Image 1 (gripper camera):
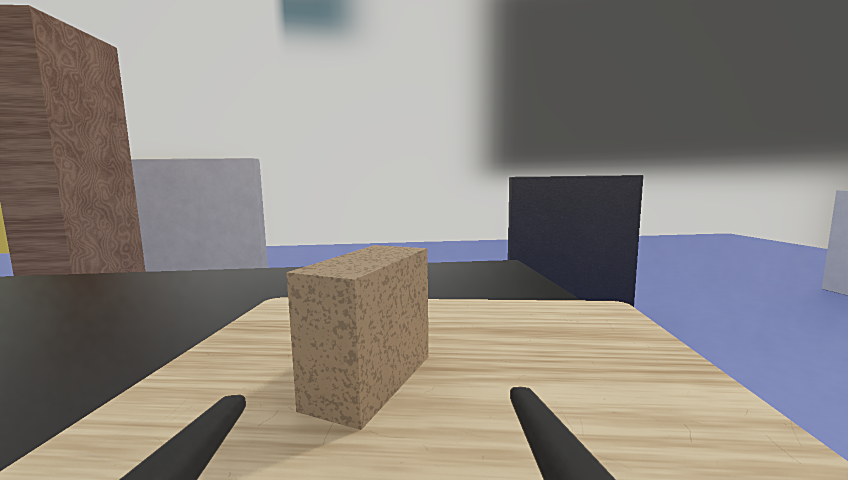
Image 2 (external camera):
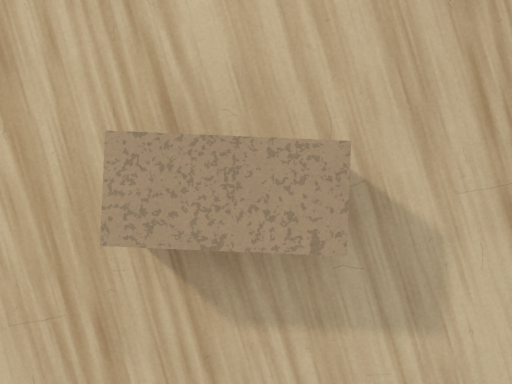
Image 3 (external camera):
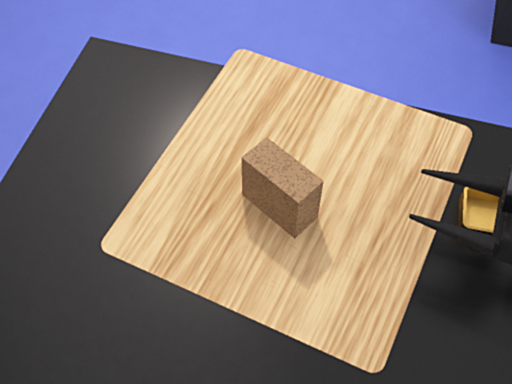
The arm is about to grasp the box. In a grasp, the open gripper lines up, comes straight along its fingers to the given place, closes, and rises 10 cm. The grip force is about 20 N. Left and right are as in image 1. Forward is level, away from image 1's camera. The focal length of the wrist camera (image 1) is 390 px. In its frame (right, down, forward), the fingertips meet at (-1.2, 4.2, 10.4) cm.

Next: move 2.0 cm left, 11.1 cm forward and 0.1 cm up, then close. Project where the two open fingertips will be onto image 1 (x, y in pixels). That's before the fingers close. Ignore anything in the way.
(300, 286) and (428, 283)

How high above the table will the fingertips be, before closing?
9.2 cm

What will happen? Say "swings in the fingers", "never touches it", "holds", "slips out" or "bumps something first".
never touches it

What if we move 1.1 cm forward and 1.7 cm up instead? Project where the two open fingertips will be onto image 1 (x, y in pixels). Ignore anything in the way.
(257, 323) and (501, 317)

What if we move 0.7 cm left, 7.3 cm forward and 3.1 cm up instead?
(300, 241) and (459, 238)

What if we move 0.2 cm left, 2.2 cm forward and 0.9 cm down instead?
(272, 389) and (488, 383)

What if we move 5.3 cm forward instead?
(306, 326) and (481, 322)
